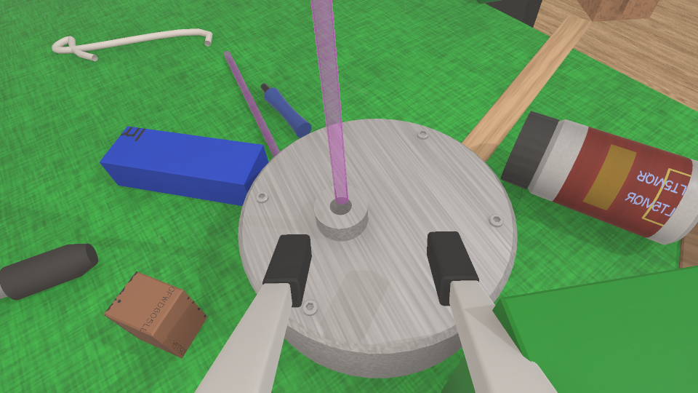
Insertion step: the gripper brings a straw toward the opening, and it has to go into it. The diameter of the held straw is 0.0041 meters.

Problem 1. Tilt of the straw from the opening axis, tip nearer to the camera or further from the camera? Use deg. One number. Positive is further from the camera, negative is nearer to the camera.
0
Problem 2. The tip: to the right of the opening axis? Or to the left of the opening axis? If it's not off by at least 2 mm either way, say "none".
none
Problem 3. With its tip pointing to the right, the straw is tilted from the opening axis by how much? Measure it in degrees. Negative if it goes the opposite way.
0
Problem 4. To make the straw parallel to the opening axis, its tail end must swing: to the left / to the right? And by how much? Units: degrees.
0°
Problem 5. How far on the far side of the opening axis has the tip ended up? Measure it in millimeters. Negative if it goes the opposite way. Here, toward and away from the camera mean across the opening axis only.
-5.2
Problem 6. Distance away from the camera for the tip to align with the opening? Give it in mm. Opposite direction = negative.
5.2
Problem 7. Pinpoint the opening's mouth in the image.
(340, 205)
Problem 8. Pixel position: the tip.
(341, 199)
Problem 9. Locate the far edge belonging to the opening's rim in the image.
(339, 197)
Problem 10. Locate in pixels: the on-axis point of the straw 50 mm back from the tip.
(327, 62)
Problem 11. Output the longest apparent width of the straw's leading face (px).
13 px
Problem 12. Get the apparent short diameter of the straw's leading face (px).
10 px
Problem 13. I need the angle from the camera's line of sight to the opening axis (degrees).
36°
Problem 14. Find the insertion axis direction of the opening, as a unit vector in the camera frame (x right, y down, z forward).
[0.05, 0.60, 0.80]
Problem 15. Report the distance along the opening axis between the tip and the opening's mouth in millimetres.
10.7 mm
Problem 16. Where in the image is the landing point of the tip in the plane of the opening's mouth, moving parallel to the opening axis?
(343, 218)
